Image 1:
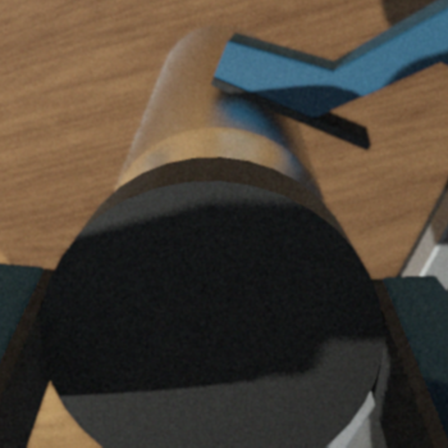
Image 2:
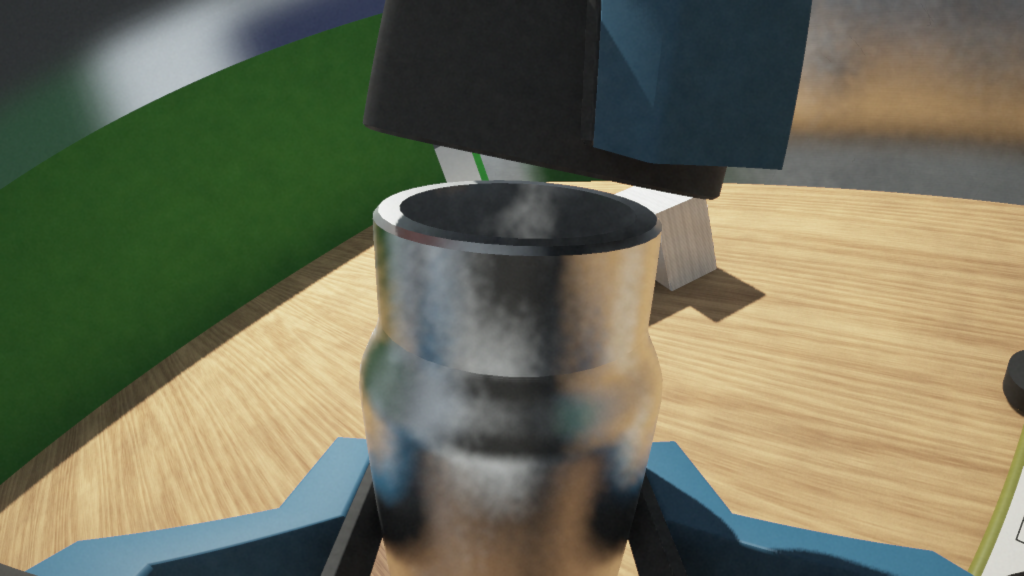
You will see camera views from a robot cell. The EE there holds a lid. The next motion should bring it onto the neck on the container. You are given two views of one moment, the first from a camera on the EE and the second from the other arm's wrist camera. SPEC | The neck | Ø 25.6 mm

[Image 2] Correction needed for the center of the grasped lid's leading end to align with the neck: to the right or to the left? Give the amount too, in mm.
left, 1.9 mm
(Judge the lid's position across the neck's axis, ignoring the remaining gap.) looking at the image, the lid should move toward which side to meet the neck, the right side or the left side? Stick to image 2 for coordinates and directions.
the left side
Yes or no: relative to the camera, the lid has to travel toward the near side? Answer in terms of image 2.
Yes
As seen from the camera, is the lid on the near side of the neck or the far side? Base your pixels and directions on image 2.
far
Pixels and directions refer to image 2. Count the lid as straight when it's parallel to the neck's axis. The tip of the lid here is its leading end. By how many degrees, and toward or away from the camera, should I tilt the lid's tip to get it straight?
4 degrees, away from the camera.
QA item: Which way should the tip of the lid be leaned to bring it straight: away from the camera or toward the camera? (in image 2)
The tip should be leaned 4° away from the camera.
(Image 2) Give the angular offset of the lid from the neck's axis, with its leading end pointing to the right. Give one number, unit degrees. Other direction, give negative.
-9
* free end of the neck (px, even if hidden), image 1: (216, 296)
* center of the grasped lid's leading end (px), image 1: (213, 300)
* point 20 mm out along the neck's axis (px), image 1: (214, 412)
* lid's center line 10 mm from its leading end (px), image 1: (211, 341)
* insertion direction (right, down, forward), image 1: [-0.01, -0.24, 0.97]
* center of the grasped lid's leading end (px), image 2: (542, 154)
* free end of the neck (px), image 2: (518, 204)
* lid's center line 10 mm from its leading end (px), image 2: (564, 46)
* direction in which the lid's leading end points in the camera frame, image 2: [-0.19, 0.93, 0.30]
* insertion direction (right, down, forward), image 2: [-0.04, 0.93, 0.37]
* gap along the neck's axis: 4.5 mm
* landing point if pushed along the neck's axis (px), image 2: (539, 203)
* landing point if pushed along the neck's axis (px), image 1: (213, 279)
